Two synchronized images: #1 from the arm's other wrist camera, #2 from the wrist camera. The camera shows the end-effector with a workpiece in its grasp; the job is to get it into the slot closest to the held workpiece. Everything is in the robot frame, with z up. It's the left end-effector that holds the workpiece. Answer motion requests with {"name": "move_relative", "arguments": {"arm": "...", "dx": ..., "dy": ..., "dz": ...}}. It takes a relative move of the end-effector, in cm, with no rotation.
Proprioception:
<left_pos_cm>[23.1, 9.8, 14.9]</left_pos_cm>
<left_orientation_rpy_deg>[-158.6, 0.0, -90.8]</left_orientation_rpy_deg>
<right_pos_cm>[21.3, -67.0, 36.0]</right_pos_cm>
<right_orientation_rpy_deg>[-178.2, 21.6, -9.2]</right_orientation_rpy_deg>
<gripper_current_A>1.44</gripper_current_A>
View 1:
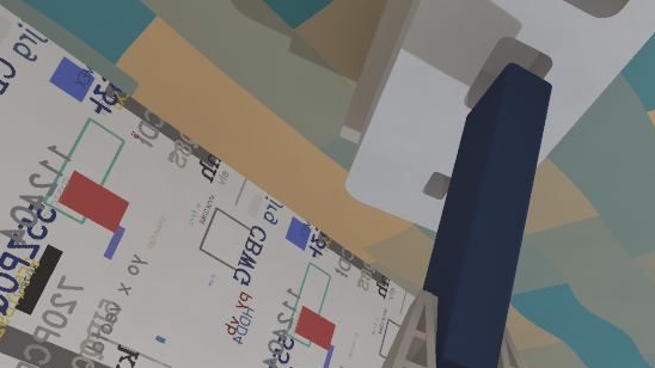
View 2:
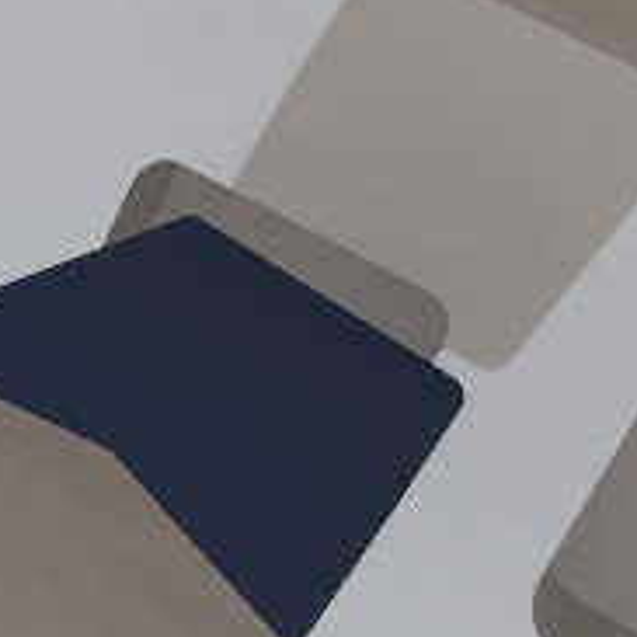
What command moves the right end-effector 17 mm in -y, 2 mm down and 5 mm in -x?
{"name": "move_relative", "arguments": {"arm": "right", "dx": -0.5, "dy": -1.7, "dz": -0.2}}
